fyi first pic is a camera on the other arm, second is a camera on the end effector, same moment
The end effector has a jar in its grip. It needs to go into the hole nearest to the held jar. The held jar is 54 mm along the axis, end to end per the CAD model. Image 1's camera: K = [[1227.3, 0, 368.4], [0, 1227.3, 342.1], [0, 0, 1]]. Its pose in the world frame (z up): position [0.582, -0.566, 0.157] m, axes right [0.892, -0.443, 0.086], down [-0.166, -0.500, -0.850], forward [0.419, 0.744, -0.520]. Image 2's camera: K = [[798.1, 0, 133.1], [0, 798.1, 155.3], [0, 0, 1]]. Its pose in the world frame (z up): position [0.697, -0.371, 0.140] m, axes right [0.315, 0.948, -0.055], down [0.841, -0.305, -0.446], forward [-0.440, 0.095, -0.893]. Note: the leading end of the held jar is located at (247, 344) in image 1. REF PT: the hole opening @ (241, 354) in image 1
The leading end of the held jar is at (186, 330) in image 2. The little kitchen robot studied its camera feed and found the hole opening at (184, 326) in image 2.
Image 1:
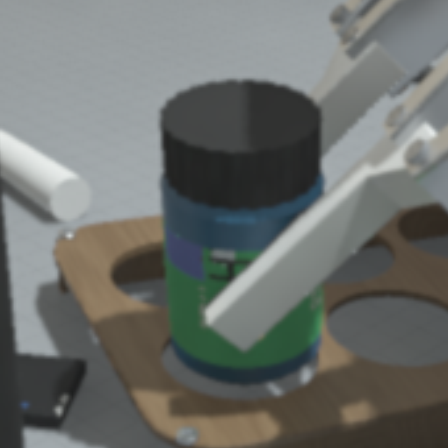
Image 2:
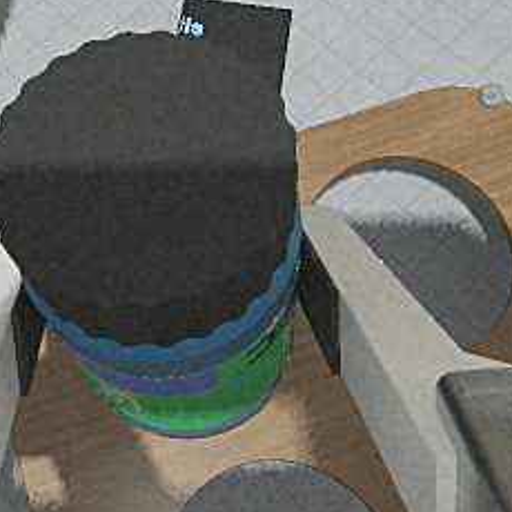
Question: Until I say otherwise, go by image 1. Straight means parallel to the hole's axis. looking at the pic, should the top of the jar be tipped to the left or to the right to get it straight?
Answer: right

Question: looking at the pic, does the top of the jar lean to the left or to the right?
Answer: left

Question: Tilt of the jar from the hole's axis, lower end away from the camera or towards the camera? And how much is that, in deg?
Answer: away, 5°

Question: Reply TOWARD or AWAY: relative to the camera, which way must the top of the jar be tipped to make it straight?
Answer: AWAY
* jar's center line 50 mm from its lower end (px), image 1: (241, 133)
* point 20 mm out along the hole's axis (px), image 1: (244, 272)
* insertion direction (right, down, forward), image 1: [-0.09, 0.85, 0.52]
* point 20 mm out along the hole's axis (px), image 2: (185, 288)
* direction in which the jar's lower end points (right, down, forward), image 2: [0.14, 0.49, 0.86]
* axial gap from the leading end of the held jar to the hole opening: 2.5 mm
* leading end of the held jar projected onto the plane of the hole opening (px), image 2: (185, 334)
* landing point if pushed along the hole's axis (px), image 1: (246, 354)
